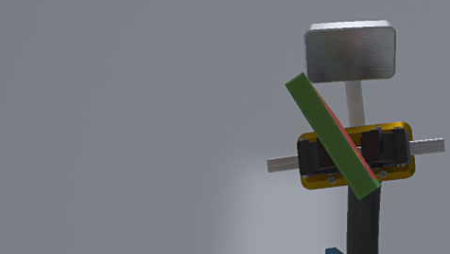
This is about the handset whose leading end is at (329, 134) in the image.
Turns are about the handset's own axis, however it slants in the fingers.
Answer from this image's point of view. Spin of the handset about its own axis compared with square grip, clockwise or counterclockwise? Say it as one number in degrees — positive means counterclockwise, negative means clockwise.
+27.2

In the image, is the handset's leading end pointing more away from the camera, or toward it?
toward

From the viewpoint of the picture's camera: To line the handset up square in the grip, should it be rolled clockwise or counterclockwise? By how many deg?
27.2° clockwise

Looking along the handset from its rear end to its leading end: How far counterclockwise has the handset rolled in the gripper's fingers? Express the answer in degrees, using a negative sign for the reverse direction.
-27.2

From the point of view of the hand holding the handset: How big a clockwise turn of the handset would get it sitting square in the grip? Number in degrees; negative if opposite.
-27.2
